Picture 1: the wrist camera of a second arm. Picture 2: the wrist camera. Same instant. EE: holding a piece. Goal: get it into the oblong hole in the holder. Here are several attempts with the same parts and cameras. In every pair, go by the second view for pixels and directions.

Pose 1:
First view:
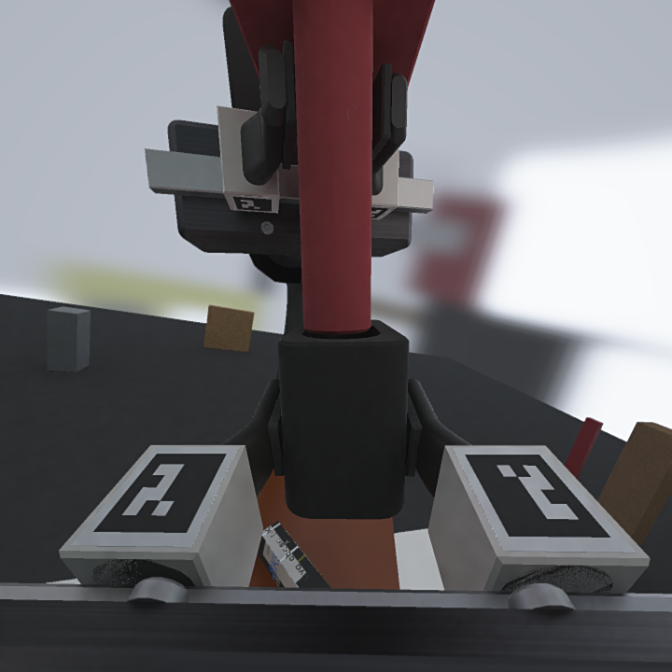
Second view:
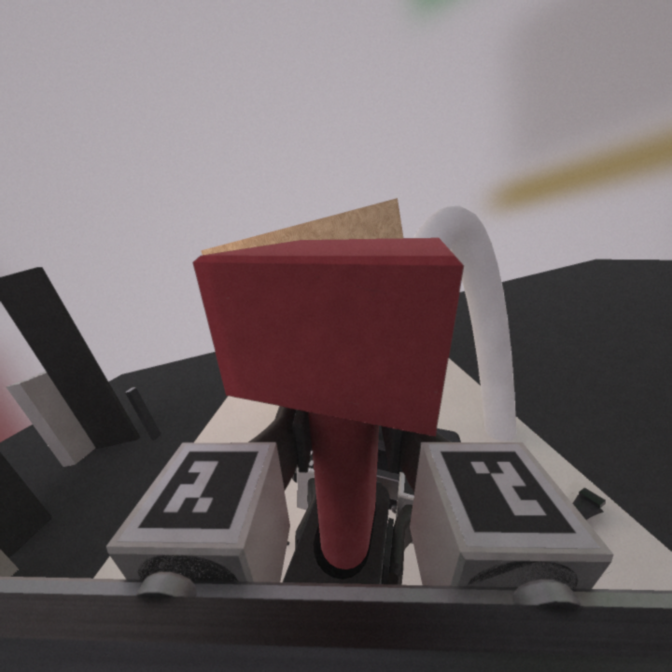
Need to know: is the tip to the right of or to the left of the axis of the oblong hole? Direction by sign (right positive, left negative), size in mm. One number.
1

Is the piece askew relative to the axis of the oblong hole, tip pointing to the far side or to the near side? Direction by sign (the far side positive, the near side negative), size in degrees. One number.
0

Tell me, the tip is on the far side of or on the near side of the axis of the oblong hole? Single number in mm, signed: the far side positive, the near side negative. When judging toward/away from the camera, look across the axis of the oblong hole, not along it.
0

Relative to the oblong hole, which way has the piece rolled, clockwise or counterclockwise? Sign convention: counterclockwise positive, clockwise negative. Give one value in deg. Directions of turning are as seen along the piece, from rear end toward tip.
0
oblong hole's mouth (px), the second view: [346, 523]
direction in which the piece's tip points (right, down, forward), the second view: [0.03, 0.91, 0.40]

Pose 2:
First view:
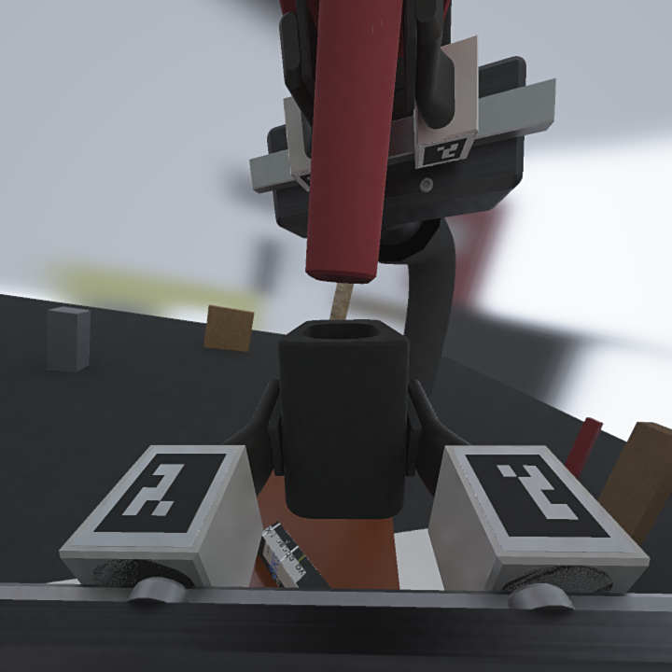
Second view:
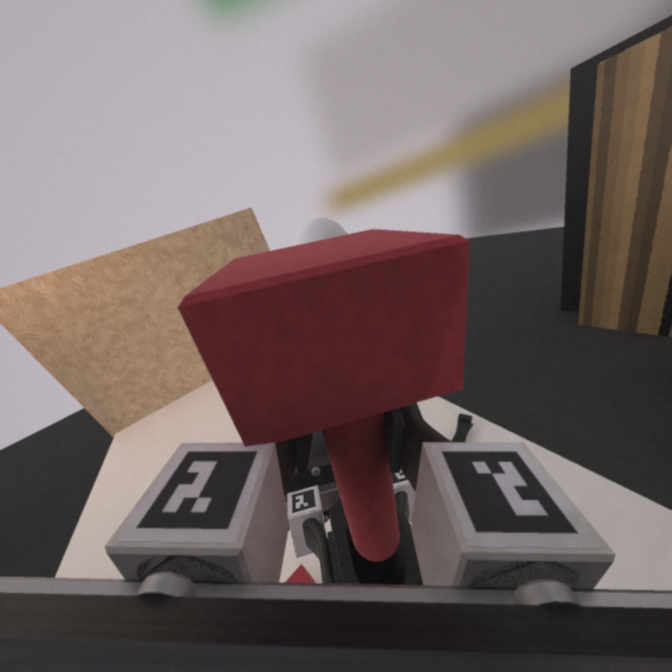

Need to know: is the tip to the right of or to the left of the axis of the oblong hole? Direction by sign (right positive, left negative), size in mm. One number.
-1

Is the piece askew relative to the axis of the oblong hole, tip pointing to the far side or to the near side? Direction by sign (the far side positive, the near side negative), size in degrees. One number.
2

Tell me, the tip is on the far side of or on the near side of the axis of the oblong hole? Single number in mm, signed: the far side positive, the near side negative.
2

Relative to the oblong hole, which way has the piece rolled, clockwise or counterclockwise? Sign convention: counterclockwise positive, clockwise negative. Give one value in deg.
-2
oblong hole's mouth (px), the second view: [373, 540]
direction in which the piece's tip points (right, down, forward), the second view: [0.18, 0.88, 0.43]

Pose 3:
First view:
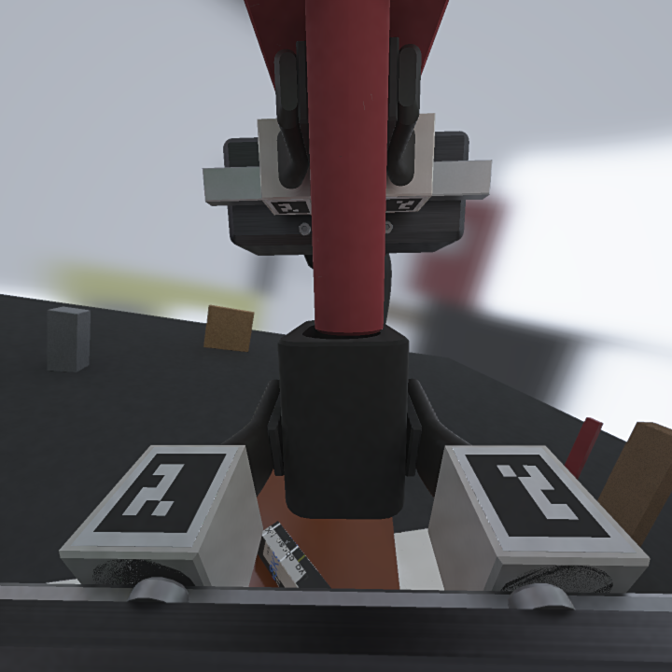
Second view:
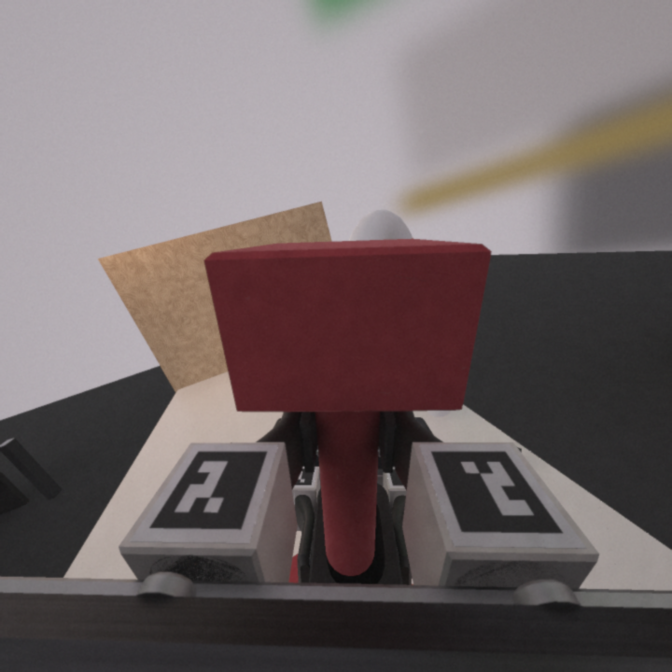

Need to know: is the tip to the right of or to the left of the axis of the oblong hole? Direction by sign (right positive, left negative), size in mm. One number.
-2

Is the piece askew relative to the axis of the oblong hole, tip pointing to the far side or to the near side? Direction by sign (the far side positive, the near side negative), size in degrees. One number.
-2

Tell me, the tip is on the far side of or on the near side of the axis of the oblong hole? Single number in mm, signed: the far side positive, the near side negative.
2

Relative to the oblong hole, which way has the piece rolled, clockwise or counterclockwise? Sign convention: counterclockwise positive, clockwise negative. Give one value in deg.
0
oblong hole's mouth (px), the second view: [354, 532]
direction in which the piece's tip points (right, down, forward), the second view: [0.03, 0.93, 0.37]

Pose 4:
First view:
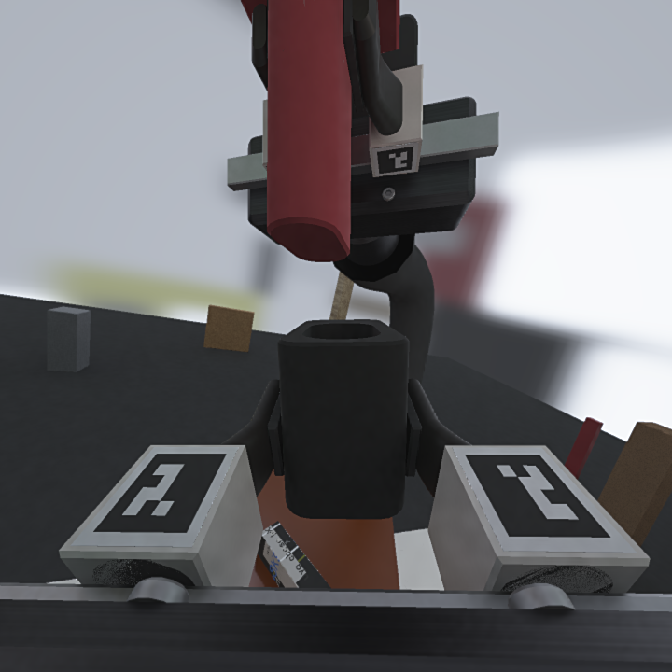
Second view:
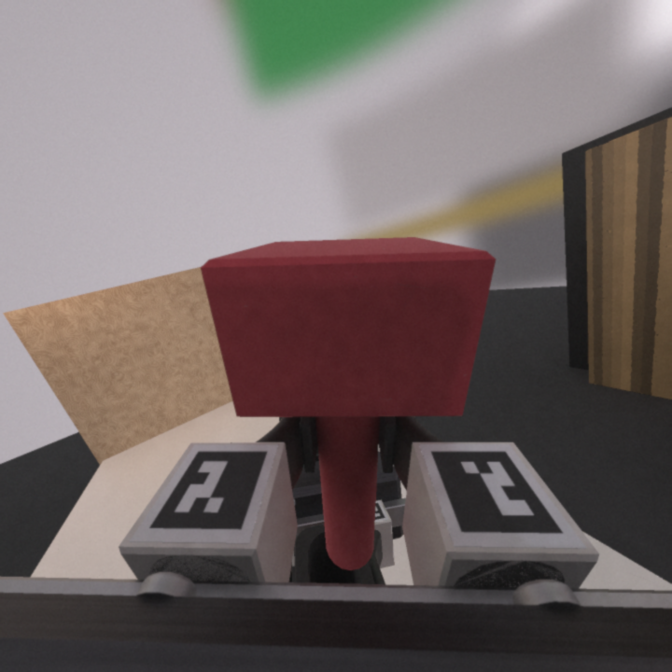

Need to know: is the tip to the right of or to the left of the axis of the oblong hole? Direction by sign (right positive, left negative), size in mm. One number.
7

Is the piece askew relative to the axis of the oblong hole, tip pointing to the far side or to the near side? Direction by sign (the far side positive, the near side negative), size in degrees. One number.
8

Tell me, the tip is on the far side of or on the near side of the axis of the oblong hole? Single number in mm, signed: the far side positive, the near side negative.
3

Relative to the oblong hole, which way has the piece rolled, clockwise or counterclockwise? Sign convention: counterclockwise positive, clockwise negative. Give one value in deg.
-12
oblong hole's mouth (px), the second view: [334, 573]
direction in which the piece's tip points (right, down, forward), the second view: [0.03, 0.91, 0.40]
